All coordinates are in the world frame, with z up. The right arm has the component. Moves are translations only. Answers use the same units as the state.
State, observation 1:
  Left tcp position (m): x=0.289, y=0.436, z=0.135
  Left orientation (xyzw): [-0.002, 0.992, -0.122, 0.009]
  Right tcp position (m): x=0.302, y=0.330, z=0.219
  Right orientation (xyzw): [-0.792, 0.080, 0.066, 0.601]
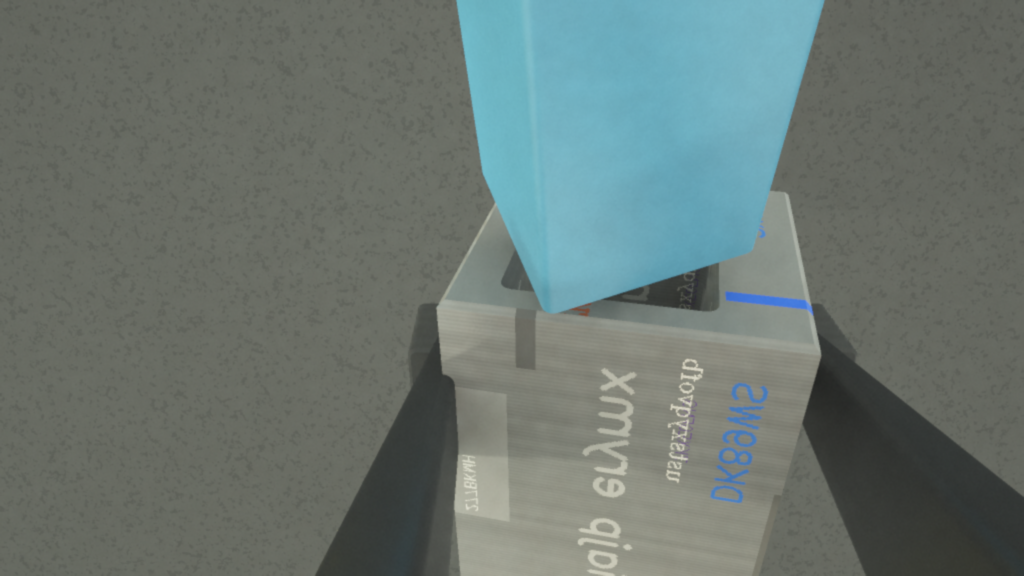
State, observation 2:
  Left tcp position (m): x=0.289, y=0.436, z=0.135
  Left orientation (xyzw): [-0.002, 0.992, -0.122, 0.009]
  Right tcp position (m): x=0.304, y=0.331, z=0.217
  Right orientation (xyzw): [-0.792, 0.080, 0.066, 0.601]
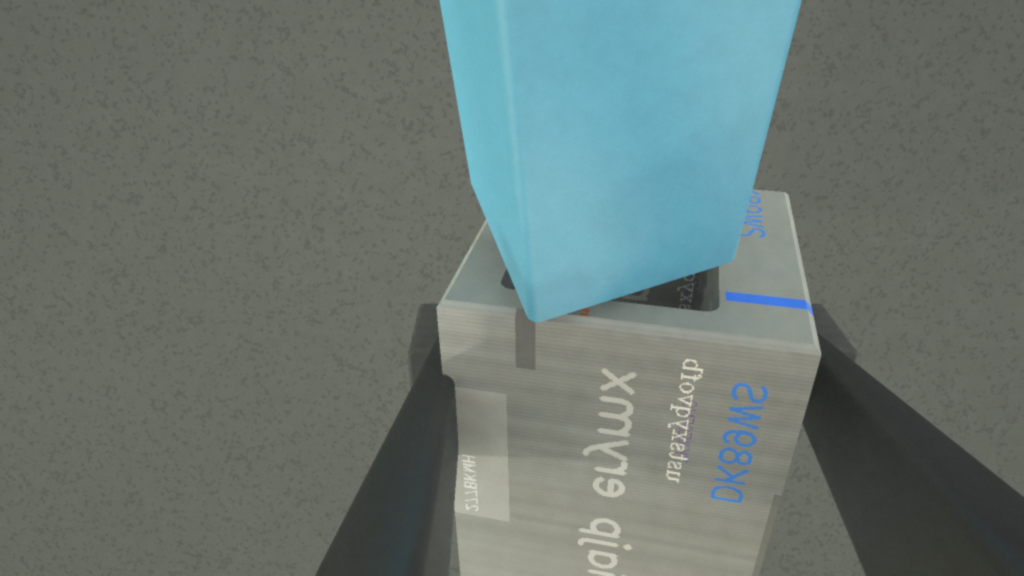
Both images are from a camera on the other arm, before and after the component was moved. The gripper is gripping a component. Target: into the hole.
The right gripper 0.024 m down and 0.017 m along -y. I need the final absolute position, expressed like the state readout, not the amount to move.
x=0.304, y=0.314, z=0.193
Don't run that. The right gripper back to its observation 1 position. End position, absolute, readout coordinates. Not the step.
x=0.302, y=0.330, z=0.219
